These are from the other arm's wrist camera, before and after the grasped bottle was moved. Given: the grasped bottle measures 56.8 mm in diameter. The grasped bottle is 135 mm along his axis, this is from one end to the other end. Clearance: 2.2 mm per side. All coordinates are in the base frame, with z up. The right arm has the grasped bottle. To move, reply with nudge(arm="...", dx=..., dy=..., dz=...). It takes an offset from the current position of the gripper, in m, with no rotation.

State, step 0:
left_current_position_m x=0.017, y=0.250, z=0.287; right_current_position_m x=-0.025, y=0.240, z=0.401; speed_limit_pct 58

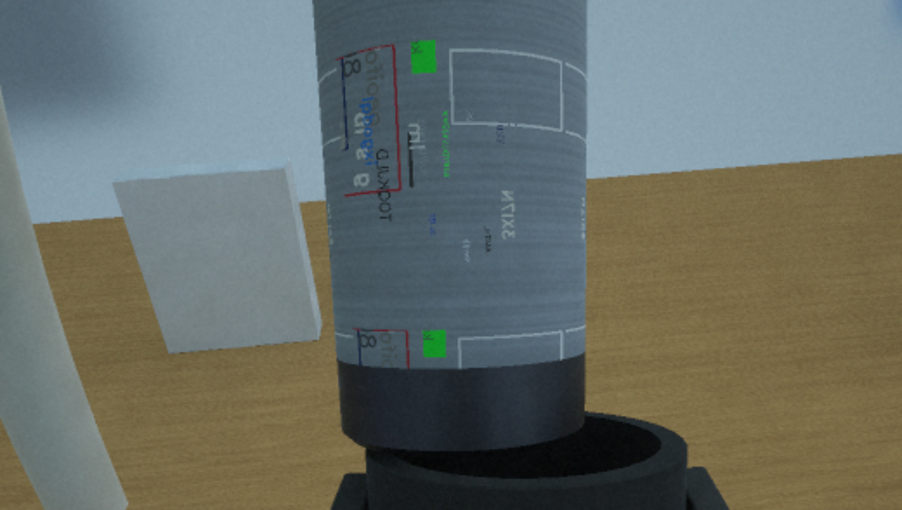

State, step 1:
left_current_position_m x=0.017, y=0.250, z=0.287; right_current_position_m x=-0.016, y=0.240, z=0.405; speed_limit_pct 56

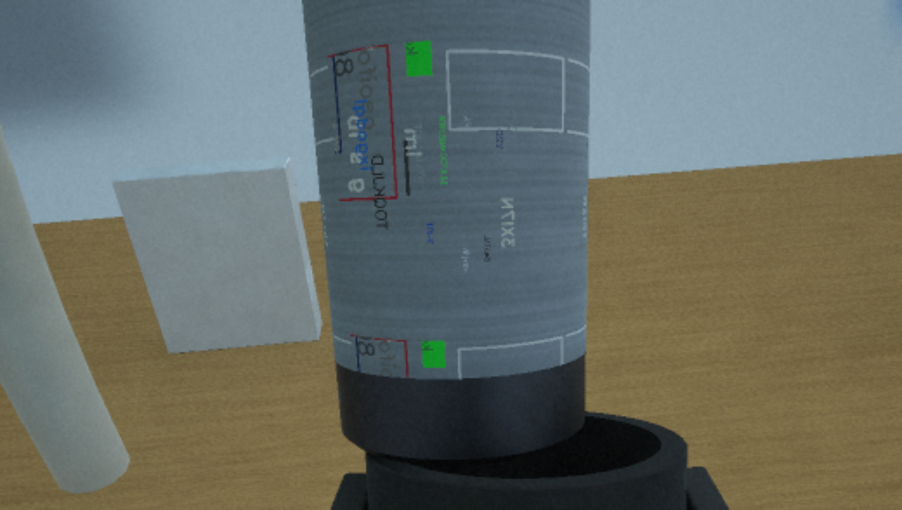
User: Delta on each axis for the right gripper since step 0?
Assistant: x=0.009, y=0.000, z=0.004
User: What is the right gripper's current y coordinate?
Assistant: 0.240 m
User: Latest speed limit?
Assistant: 56%
